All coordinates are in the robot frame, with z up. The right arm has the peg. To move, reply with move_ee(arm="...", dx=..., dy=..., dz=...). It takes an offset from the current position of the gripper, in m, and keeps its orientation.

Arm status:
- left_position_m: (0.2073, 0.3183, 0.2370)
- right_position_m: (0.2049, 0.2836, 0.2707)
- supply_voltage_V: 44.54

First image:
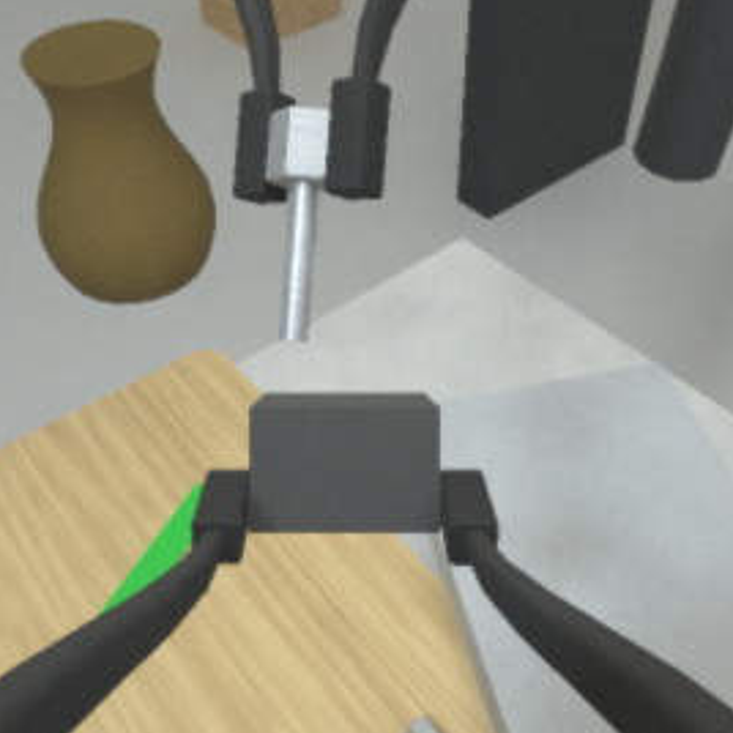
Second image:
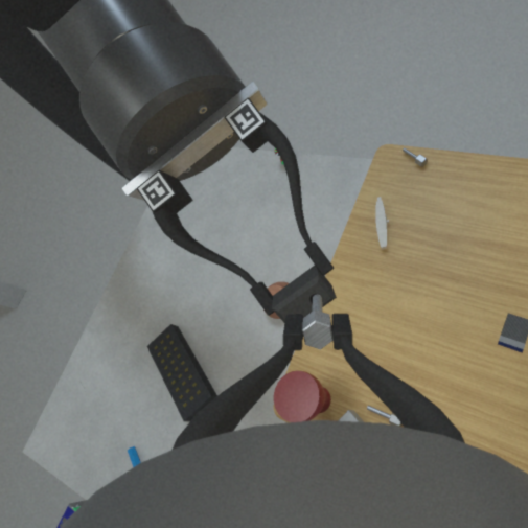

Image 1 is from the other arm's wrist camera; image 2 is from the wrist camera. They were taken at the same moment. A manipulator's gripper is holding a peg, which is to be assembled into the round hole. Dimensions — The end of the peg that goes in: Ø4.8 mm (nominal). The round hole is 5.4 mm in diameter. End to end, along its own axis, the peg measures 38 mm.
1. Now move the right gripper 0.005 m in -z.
move_ee(arm="right", dx=0.0000, dy=0.0000, dz=-0.0050)
